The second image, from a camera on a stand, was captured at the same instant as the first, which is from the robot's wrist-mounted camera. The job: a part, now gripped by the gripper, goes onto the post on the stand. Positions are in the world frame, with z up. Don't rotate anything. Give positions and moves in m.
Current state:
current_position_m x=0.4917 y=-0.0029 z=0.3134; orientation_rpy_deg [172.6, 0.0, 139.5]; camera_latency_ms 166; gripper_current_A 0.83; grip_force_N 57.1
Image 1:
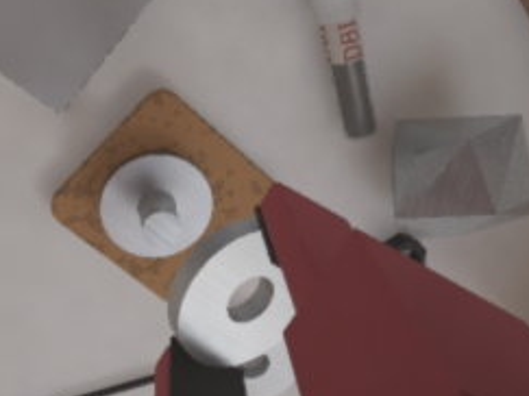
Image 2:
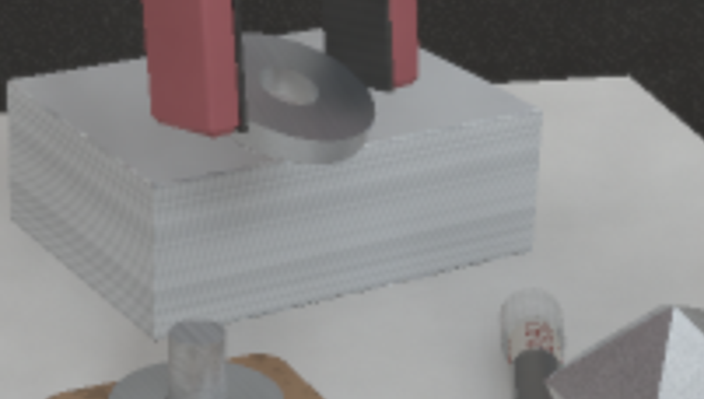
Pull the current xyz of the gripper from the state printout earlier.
x=0.4917 y=-0.0029 z=0.3134
